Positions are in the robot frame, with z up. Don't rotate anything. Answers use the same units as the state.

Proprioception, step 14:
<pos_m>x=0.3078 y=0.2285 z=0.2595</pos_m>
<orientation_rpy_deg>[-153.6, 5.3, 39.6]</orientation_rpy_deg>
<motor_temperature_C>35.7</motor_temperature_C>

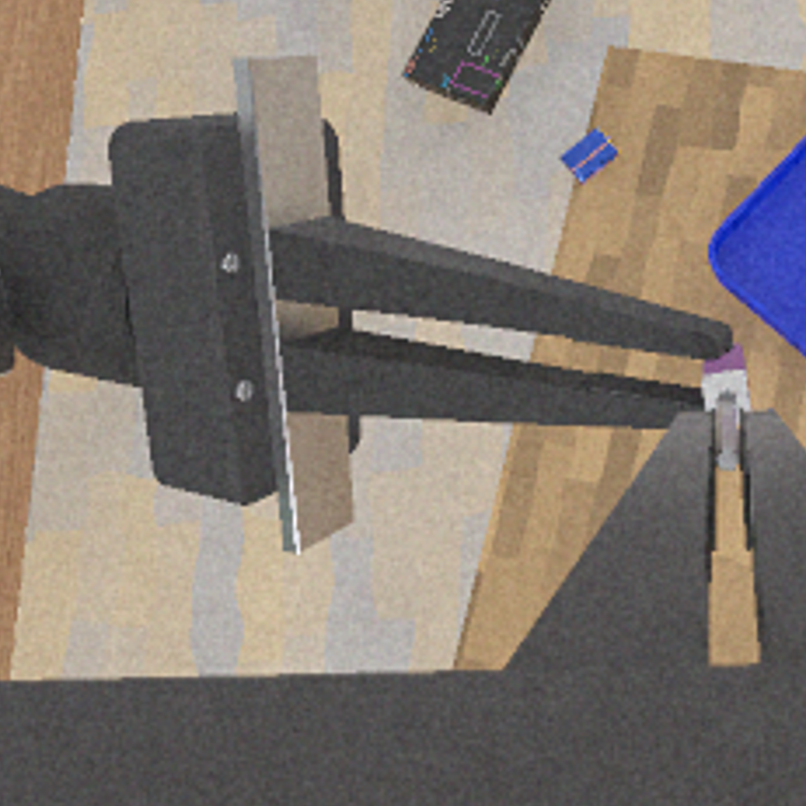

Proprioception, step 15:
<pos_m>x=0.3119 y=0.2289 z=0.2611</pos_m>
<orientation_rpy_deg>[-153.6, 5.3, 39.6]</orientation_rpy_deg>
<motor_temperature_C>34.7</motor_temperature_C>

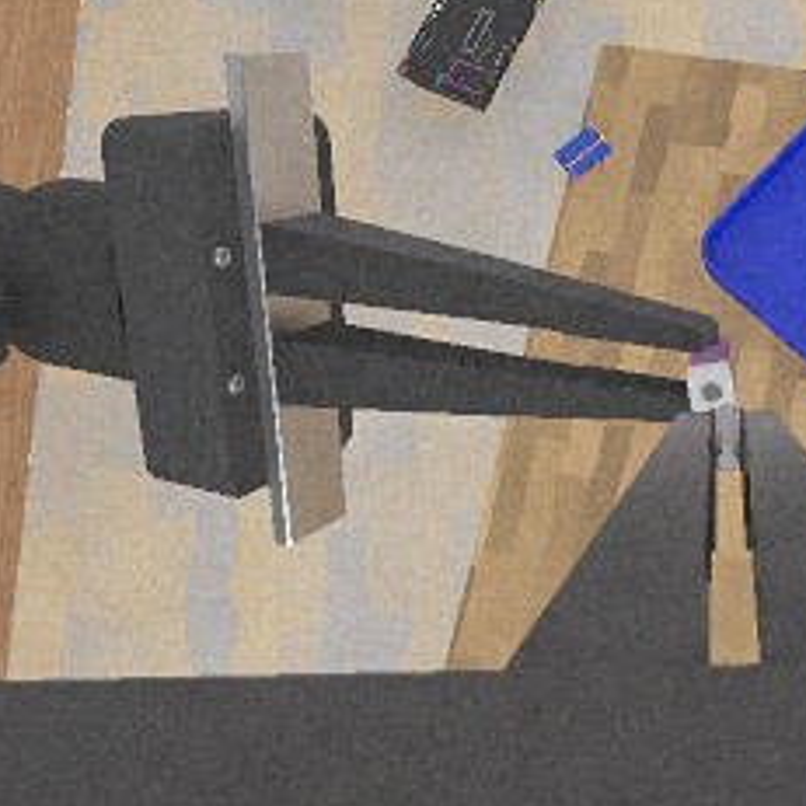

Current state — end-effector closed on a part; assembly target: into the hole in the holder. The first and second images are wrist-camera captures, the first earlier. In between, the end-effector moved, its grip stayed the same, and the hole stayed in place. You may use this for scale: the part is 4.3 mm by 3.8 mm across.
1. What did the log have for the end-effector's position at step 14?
x=0.3078 y=0.2285 z=0.2595
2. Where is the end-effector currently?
x=0.3119 y=0.2289 z=0.2611
